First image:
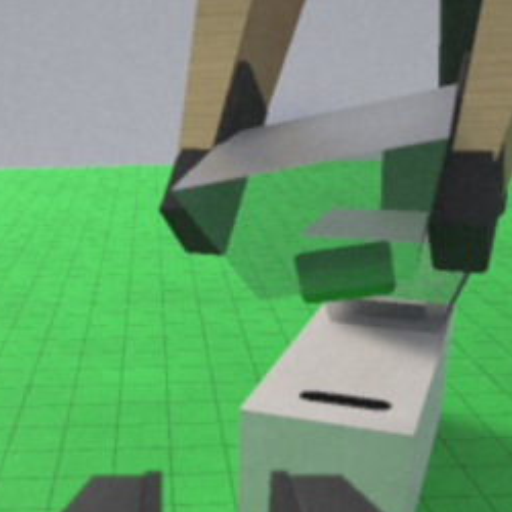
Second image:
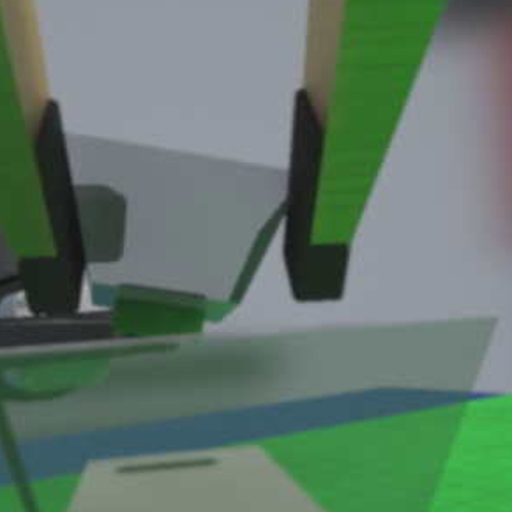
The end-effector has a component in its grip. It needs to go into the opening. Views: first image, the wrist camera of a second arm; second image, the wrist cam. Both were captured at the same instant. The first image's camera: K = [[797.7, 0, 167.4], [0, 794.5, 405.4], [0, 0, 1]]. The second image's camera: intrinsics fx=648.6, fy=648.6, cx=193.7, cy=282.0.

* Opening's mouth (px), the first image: (344, 400)
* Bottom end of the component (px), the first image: (348, 295)
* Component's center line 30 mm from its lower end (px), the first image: (322, 146)
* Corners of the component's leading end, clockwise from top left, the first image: (307, 296), (394, 285), (392, 294), (303, 305)
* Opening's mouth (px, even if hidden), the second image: (166, 466)
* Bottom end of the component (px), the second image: (156, 336)
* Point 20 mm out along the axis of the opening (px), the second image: (159, 362)
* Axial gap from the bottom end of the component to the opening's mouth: 2.52 cm
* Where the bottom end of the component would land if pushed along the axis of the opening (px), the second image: (165, 460)
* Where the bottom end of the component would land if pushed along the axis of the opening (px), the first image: (340, 409)

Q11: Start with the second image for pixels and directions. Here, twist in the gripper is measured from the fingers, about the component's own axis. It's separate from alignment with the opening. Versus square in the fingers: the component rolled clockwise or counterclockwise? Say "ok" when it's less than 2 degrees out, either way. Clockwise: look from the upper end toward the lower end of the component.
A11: Counterclockwise

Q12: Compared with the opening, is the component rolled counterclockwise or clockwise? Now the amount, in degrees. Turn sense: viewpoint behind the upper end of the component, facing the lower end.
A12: Counterclockwise, 3 degrees

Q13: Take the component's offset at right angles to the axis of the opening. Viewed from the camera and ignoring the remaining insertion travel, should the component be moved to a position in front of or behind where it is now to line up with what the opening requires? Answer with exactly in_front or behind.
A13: in_front

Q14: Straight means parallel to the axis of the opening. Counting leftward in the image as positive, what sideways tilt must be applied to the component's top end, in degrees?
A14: 12°

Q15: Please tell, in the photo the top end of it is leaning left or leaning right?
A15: right

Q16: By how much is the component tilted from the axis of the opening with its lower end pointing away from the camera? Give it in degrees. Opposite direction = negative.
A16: -9

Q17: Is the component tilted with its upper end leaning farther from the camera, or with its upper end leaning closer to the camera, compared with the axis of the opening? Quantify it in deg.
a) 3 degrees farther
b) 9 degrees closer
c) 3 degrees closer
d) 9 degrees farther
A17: d
